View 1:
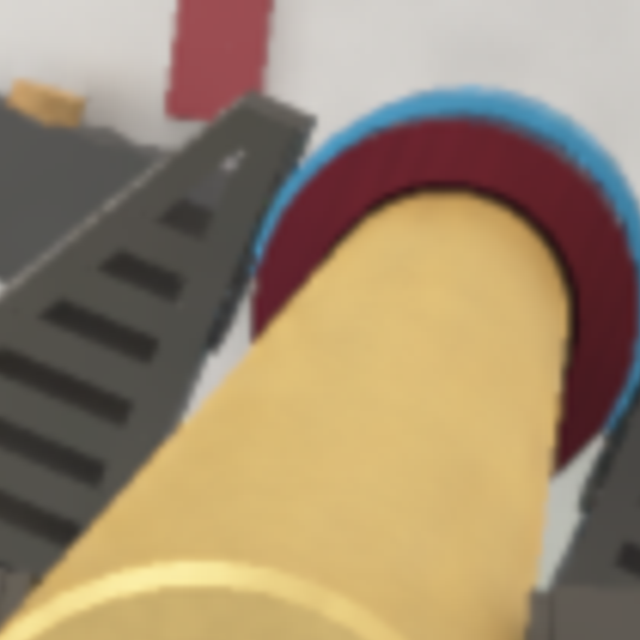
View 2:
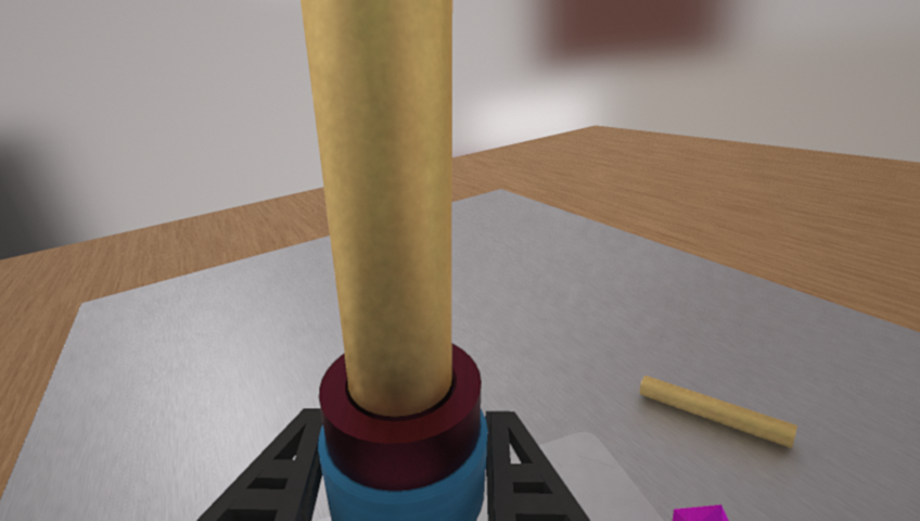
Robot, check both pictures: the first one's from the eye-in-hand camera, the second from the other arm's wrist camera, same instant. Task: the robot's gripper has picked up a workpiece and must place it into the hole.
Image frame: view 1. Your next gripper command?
It's lined up and straight, so slide it straight in.
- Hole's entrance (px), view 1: (445, 315)
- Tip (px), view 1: (442, 318)
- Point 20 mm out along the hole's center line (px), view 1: (427, 353)
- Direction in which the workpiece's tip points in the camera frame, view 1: [-0.01, 0.06, 1.00]
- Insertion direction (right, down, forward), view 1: [-0.02, 0.07, 1.00]
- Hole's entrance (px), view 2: (401, 380)
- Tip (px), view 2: (400, 378)
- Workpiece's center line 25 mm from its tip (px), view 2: (393, 257)
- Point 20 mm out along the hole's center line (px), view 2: (395, 286)
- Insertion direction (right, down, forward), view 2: [-0.01, 0.90, 0.44]
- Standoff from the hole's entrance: 0.6 mm
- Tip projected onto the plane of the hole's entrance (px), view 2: (400, 380)
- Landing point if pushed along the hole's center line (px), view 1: (443, 317)
